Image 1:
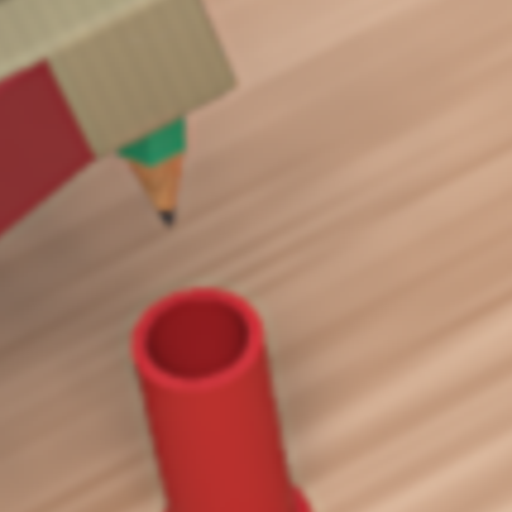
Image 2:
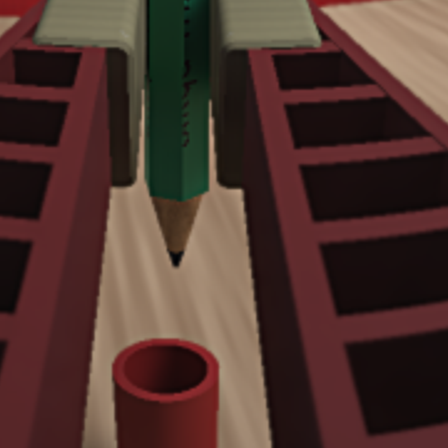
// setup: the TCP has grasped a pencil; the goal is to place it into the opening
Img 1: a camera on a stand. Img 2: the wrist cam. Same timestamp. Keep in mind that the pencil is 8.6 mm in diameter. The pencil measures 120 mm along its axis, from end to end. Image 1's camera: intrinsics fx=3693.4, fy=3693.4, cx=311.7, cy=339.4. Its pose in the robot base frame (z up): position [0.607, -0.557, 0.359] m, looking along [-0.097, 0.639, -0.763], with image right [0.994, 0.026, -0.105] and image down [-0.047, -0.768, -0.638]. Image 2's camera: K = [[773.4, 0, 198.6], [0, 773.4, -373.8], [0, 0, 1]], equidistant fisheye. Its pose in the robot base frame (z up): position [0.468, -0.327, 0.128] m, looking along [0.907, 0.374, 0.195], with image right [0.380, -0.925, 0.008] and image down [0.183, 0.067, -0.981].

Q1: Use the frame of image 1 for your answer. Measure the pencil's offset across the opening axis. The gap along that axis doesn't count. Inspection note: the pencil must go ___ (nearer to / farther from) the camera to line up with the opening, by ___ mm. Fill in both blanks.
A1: Farther from, 2 mm
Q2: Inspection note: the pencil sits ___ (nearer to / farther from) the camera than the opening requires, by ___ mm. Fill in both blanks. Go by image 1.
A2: Nearer to, 2 mm
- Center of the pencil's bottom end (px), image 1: [169, 223]
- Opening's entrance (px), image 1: [197, 338]
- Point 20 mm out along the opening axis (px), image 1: [173, 222]
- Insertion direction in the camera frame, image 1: [0.11, 0.64, 0.76]
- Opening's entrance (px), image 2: [165, 368]
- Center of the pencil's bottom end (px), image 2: [176, 266]
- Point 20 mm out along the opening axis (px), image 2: [164, 272]
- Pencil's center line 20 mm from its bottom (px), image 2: [176, 145]
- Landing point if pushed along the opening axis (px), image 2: [176, 372]
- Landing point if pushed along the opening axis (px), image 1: [194, 350]
